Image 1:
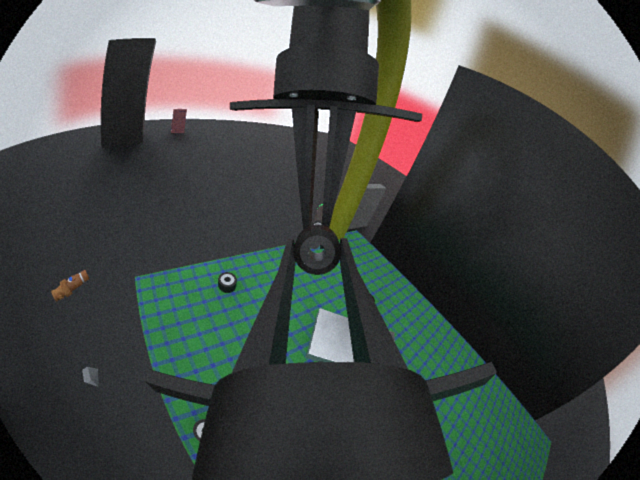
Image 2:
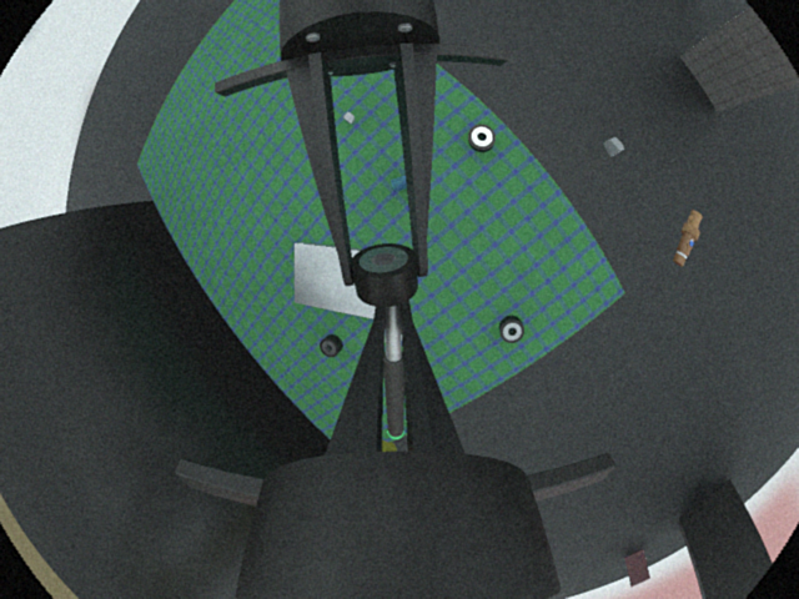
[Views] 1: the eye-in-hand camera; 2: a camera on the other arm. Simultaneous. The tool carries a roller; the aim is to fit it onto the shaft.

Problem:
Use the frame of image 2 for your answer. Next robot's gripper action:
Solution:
Tilt the roller's tail end 4° to the right and 4° further from the camera, pivoting on its leading end. Shift the roller 2.6 mm to the right and 1.1 mm nearer to the camera. Then slide it straight on.
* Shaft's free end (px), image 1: (313, 243)
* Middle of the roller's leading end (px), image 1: (317, 245)
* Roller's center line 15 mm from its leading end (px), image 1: (317, 251)
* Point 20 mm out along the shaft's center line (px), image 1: (311, 253)
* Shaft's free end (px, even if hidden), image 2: (392, 291)
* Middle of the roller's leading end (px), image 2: (387, 288)
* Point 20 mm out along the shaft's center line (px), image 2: (391, 255)
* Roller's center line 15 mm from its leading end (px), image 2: (383, 262)
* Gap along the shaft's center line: 1.5 mm
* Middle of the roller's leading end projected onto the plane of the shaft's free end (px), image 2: (387, 290)
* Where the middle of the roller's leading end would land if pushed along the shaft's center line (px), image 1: (317, 244)
